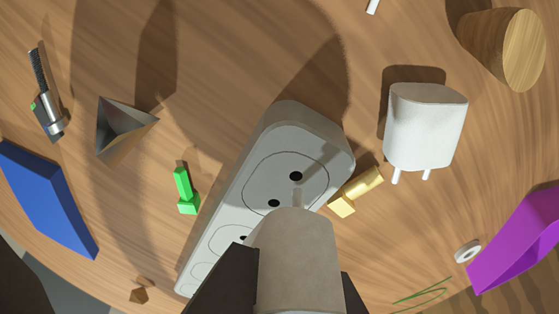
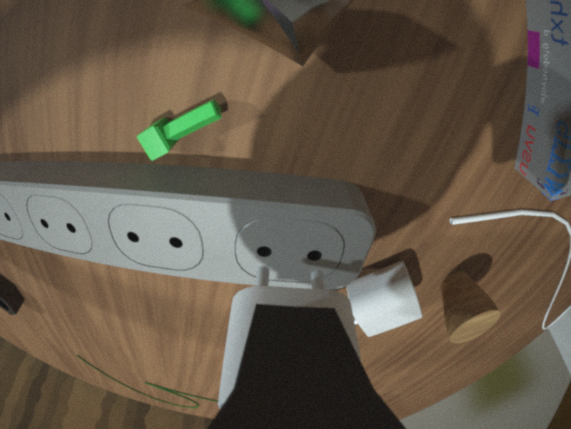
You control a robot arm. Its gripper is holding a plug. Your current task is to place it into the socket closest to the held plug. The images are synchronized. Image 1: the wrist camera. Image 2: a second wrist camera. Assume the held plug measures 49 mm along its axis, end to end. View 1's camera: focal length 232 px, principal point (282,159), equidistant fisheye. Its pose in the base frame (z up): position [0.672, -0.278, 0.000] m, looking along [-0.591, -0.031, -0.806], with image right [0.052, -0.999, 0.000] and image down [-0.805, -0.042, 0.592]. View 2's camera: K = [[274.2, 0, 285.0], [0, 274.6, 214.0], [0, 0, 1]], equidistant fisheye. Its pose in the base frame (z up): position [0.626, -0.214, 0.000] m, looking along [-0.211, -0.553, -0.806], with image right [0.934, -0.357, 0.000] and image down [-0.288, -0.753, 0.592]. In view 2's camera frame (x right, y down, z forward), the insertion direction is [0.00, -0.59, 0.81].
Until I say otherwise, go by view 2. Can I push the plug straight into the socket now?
Yes. It's lined up and straight, so slide it straight in.
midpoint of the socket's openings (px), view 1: (284,190)
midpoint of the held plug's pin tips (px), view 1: (284,205)
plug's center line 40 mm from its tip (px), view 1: (285,299)
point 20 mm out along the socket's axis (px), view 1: (284,226)
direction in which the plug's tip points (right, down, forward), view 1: [0.00, -0.59, 0.81]
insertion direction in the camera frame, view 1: [0.00, -0.59, 0.81]
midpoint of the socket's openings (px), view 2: (289,253)
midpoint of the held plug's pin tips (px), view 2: (290,271)
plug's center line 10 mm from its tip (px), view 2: (290,294)
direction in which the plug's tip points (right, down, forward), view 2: [0.00, -0.59, 0.81]
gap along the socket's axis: 8.9 mm
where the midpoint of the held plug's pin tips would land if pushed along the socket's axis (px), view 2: (290,253)
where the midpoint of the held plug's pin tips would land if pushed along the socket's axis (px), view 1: (284,190)
